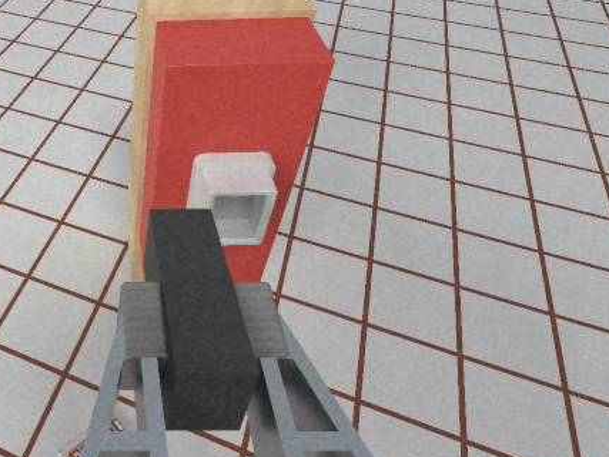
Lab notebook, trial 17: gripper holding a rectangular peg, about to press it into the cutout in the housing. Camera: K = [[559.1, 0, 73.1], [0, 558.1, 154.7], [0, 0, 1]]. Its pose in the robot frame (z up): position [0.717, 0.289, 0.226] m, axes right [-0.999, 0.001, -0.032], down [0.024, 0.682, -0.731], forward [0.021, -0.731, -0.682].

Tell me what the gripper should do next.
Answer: Tilt the rectangular peg's tail end 6 deg away from the viewer, pivoting on its tip. Move the rectangular peg 17 mm to the right and 28 mm away from the viewer. Then push it straight in.
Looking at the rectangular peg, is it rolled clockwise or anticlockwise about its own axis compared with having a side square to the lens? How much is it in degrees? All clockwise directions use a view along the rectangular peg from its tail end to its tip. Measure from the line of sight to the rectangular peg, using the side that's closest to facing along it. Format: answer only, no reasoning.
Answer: Clockwise, 14 deg
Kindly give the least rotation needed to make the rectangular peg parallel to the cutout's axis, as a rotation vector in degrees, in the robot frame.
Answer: [-6, 0, 0]
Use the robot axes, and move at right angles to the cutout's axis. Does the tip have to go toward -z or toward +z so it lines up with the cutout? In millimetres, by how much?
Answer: -z, 22 mm
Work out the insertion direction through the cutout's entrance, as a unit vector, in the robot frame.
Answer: [0.00, -1.00, 0.00]
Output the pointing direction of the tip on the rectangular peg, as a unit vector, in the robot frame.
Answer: [0.01, -0.99, -0.11]
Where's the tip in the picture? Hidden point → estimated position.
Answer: (175, 238)
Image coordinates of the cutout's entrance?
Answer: (236, 220)
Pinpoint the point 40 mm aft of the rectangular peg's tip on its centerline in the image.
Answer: (205, 384)
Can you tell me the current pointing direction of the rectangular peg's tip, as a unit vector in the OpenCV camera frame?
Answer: [0.00, -0.60, 0.80]
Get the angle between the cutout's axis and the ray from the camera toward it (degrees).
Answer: 52 deg
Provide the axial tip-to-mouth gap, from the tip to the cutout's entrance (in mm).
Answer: 24 mm
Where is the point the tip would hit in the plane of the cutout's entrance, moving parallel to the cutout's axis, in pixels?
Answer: (164, 171)
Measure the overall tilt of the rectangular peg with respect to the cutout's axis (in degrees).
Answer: 6 deg
